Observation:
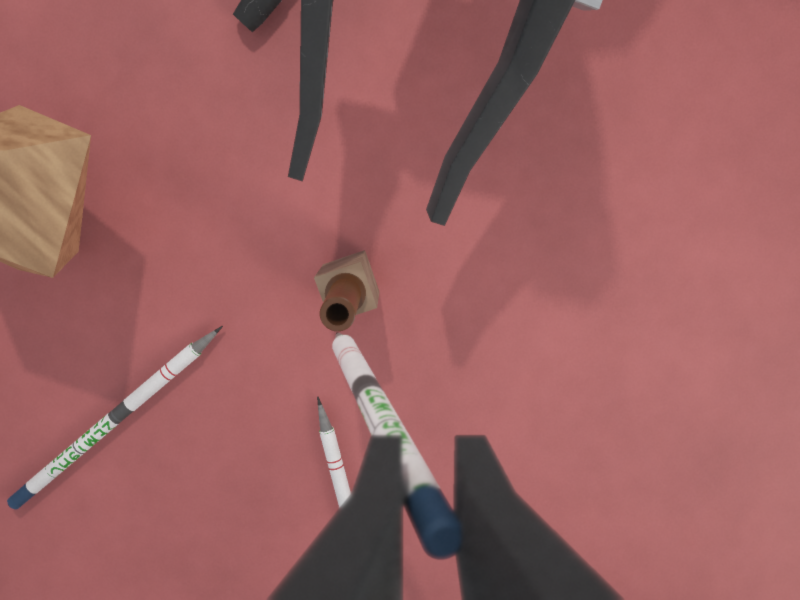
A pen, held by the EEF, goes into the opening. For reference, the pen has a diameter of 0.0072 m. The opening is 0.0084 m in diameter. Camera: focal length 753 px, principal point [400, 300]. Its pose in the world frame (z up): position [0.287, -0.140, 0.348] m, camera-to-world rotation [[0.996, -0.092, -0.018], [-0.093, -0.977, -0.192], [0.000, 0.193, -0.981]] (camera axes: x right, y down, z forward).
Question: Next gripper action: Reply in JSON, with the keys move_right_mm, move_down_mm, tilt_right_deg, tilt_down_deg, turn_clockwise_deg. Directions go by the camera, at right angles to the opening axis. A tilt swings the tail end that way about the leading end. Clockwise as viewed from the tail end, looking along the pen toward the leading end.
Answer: {"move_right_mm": -1.6, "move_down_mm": -2.0, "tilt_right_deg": -12, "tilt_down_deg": 0, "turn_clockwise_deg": 0}
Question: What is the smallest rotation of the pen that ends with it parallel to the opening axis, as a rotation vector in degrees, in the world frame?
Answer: [-1, -12, 0]
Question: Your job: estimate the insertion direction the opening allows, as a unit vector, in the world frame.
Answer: [0.00, 0.00, -1.00]
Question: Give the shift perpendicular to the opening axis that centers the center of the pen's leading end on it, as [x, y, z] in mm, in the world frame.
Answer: [-1.4, 2.1, 0.0]
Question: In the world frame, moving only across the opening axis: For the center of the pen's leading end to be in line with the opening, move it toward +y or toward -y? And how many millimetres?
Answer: 2.1 mm +y
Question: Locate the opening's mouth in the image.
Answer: [337, 314]
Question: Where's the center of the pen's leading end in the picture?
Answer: [337, 333]
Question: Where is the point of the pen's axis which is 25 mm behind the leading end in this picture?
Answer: [347, 352]
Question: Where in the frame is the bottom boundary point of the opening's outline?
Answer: [337, 325]
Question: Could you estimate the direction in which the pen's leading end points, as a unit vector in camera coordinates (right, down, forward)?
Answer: [-0.20, -0.19, 0.96]
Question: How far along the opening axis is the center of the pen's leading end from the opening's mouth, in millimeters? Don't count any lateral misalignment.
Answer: Hard to tell from nearly end-on: probably 14 to 43 mm. A side view would settle it.
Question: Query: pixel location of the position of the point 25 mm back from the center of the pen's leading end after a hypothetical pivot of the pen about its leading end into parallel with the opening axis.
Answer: [330, 352]
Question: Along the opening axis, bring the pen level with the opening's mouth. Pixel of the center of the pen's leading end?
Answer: [341, 319]
